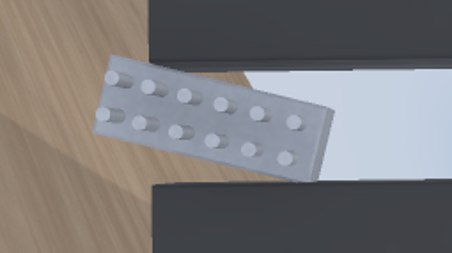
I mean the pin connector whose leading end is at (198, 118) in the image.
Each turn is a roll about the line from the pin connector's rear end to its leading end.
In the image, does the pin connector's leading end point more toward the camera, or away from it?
Toward

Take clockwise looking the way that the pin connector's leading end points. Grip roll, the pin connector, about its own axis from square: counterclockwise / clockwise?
Counterclockwise

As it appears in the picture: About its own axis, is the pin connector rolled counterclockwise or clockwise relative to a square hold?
Clockwise
